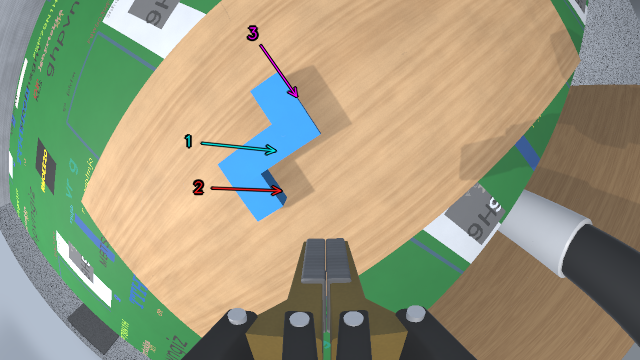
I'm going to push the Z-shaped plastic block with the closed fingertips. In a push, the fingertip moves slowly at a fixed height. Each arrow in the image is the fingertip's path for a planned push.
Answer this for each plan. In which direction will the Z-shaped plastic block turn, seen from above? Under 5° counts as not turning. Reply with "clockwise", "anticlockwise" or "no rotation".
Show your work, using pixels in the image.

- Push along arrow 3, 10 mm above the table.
Center of mass: (269, 147)
Path: (260, 45) to (296, 96)
Looking along the push, its line passes 36 mm left of the center of mass.
Pushing on the left turns it clockwise.
Answer: clockwise
